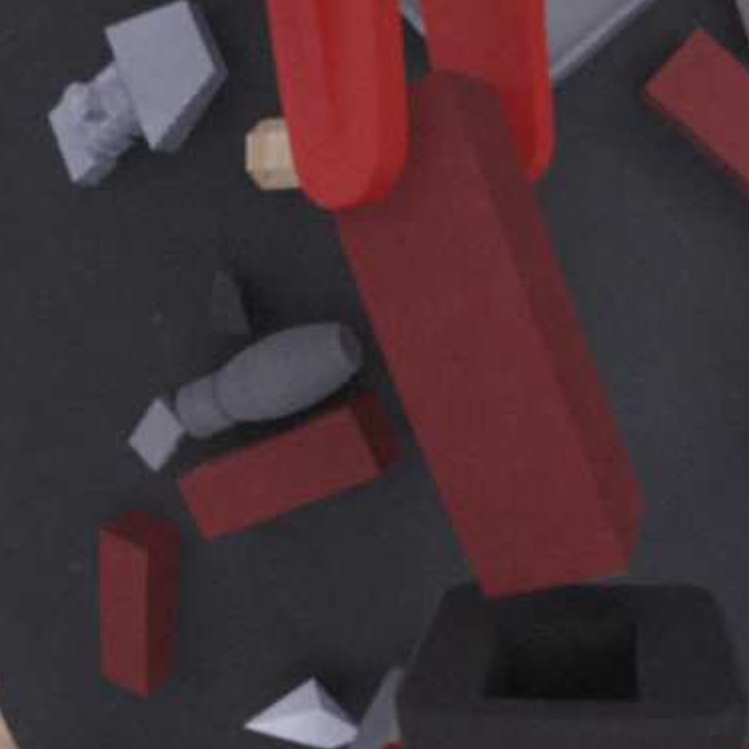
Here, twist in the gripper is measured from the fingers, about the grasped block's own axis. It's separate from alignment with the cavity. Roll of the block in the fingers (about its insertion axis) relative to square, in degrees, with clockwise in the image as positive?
-20°
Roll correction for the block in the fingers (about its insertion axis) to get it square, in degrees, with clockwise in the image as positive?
20°
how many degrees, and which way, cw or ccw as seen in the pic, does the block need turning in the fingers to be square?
20° cw
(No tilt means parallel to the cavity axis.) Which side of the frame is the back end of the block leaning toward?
Left
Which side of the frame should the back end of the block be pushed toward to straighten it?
Right
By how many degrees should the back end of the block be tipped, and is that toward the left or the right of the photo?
19°, toward the right.
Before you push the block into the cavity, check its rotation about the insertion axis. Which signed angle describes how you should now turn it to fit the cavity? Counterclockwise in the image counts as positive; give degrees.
+9°
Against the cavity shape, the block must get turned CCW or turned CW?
CCW
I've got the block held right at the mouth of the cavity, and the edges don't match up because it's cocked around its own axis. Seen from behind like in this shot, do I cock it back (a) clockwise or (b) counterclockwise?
b
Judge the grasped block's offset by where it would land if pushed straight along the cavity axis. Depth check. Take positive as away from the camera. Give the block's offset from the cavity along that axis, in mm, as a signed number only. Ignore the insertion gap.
+9.4
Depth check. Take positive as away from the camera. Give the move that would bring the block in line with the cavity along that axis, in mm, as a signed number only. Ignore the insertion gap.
-9.4
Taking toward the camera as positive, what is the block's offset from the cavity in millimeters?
-9.4 mm
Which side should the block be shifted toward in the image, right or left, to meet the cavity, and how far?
Left, 0.8 mm
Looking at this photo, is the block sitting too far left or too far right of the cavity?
It's sitting too far right.
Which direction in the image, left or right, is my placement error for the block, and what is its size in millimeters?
Right, 0.8 mm
